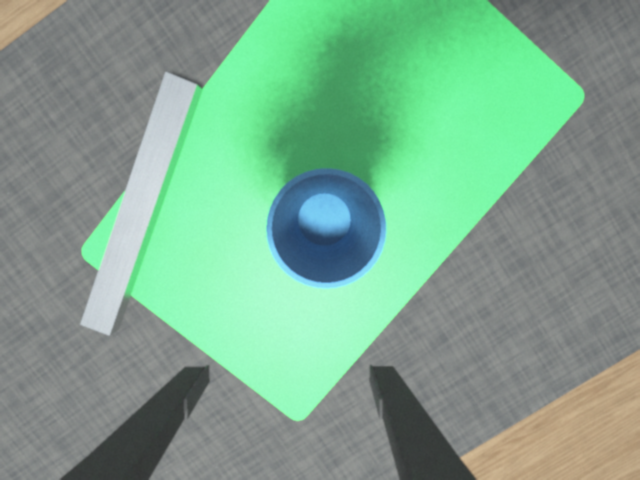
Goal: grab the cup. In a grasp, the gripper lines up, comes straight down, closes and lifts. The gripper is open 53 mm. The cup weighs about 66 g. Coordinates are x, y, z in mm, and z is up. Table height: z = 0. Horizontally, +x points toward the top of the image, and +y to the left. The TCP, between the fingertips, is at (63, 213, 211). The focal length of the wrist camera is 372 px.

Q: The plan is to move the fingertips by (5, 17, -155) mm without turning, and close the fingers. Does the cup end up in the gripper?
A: No

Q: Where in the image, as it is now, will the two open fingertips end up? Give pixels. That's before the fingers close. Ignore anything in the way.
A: (247, 268) and (318, 268)

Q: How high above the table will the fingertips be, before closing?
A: 56 mm

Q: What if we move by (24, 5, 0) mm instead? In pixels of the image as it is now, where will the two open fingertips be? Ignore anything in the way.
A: (191, 303) and (355, 303)

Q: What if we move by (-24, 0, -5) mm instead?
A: (215, 432) and (366, 432)
